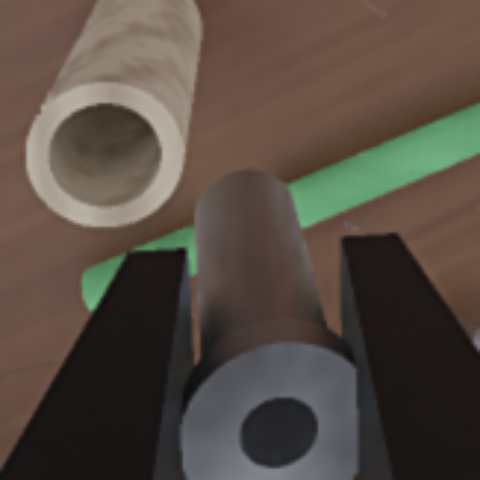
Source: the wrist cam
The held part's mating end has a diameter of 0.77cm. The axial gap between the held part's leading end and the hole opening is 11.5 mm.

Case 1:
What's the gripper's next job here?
Tilt the held part's tail end 5° left, pivoting on its leading end. Move the held part 11.9 mm left and 2.5 mm to the far side. Then guide it straight in.
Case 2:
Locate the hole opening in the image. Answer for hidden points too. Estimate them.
(105, 155)
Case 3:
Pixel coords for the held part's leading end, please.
(245, 217)
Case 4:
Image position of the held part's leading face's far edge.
(237, 264)
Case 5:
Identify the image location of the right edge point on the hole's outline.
(161, 162)
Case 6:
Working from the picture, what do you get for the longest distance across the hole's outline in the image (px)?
113 px
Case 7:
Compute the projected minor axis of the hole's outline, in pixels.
103 px
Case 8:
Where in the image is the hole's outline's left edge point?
(48, 148)
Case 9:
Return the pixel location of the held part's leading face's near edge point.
(253, 169)
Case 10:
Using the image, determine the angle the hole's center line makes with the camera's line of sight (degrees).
28°
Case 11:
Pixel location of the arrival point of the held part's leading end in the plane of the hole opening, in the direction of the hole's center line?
(245, 146)
